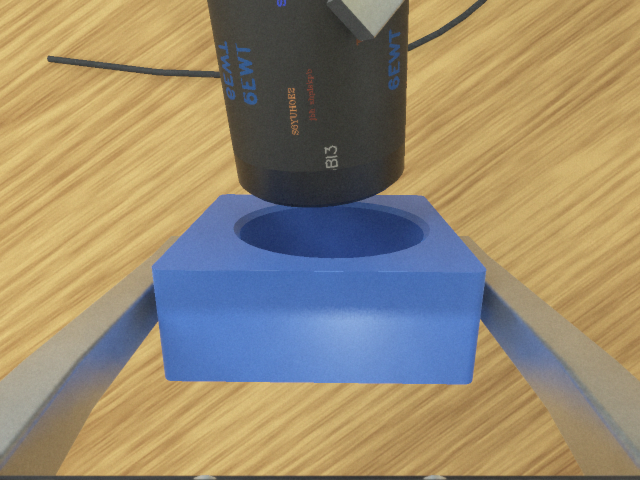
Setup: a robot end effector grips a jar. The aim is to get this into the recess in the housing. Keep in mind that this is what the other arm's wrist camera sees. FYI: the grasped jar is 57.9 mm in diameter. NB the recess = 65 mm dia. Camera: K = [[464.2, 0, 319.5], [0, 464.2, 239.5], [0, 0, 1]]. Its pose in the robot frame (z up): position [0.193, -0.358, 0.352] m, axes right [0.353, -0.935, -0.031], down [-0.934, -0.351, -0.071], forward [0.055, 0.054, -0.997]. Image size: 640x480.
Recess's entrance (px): x=331, y=223
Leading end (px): x=321, y=172
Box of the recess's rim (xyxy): [239, 201, 423, 255]
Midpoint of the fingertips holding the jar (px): x=301, y=34
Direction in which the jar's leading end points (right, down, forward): [0.07, 0.85, 0.52]
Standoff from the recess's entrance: 17.8 mm
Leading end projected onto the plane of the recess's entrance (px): x=320, y=220
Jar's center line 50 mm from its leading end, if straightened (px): x=321, y=16
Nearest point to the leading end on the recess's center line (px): x=331, y=174

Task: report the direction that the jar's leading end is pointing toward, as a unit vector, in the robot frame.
[-0.74, -0.34, -0.58]

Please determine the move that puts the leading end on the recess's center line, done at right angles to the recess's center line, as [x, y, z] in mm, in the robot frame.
[0.0, -4.1, 3.3]

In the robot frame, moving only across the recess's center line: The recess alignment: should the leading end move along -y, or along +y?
-y

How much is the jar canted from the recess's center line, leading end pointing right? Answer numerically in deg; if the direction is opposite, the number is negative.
4

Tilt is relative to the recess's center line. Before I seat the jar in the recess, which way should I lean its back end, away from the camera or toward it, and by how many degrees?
Away from the camera, by 13 degrees.

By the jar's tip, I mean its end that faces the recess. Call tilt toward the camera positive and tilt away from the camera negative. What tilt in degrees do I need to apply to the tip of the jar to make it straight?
+13°

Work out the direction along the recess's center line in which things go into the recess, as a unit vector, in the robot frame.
[-0.87, -0.31, -0.39]
